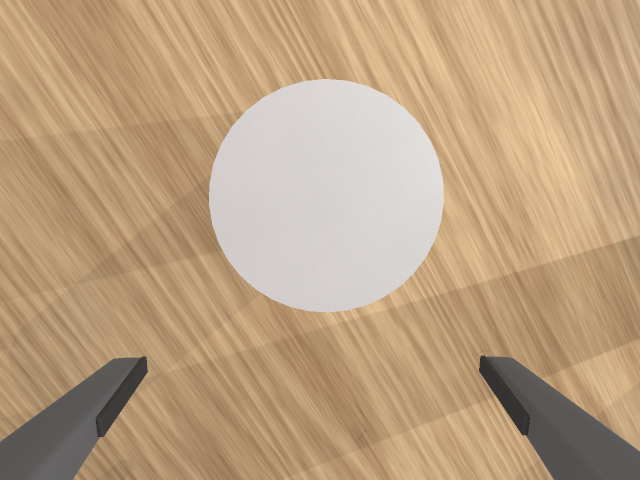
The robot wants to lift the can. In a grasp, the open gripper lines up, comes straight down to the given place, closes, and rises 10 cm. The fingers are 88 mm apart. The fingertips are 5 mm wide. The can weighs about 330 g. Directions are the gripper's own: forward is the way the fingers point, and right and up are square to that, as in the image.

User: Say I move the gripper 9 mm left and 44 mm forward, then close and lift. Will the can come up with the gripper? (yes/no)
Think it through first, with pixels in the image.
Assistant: Open fingertips: [165, 302] and [411, 302]
Their height above the table: 95 mm
Way in: clear.
Between the pads: nothing. They close 5 mm to the side of it.
Answer: no

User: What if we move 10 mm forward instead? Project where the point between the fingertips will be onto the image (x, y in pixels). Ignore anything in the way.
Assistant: [314, 346]

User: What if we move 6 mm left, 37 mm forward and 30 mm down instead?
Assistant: [298, 387]

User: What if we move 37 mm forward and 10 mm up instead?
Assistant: [314, 281]

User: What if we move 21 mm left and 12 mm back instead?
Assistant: [227, 388]
